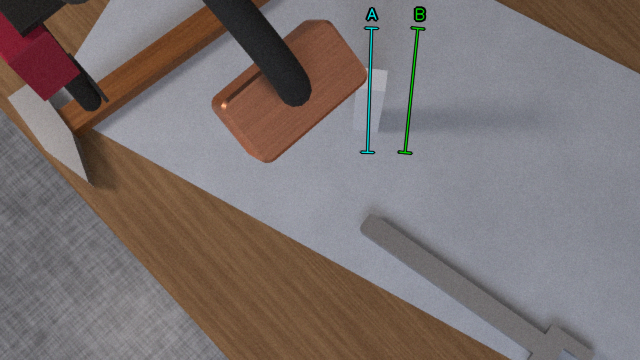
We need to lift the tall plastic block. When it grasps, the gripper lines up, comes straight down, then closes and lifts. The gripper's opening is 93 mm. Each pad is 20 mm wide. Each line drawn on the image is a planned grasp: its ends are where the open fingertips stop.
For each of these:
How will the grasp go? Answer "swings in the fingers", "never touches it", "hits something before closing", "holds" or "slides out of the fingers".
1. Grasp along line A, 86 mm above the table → holds
